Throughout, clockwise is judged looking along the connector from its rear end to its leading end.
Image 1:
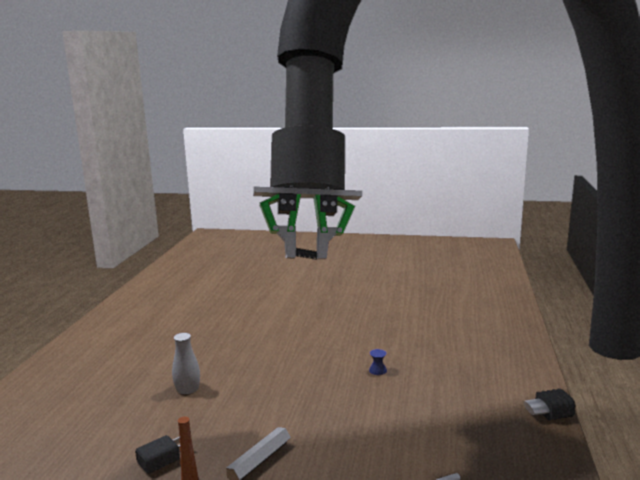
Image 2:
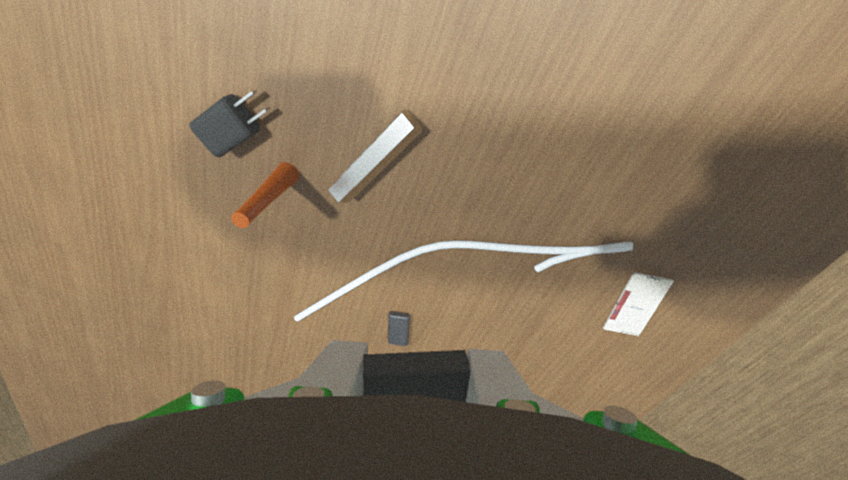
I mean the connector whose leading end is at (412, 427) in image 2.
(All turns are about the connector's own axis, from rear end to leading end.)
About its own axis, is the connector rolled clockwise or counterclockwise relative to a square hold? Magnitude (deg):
8° counterclockwise
